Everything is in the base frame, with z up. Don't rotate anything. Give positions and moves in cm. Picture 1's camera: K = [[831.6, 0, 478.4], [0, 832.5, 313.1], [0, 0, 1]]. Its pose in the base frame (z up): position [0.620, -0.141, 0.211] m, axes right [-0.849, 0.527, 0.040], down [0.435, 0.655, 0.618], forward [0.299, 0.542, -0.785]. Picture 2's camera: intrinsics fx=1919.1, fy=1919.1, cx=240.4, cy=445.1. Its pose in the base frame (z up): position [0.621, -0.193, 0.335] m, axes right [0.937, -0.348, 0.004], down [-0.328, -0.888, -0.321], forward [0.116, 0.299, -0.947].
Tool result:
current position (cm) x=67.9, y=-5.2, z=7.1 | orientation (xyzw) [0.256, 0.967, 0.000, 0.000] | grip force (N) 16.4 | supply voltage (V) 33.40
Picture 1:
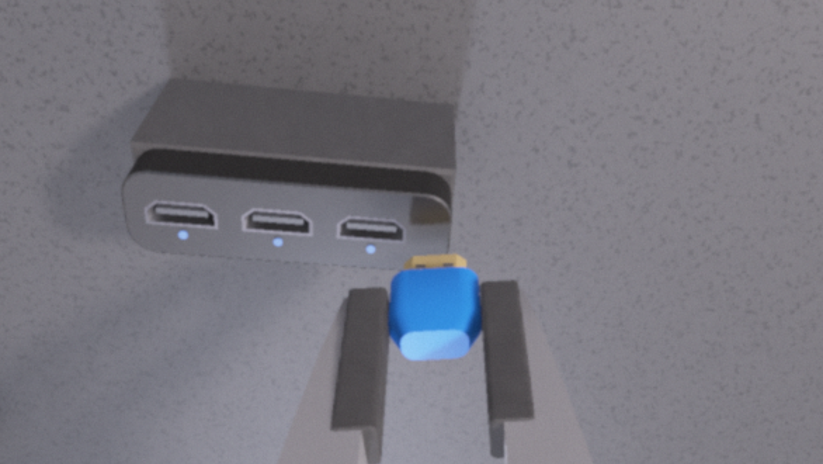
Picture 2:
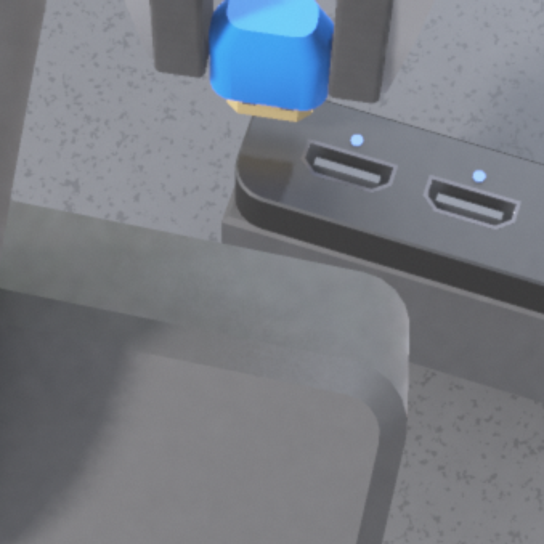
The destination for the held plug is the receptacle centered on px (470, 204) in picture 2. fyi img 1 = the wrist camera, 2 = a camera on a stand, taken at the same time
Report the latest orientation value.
[0.256, 0.967, 0.000, 0.000]
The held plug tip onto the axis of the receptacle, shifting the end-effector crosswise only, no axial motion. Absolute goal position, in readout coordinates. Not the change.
x=70.5, y=-7.7, z=7.1
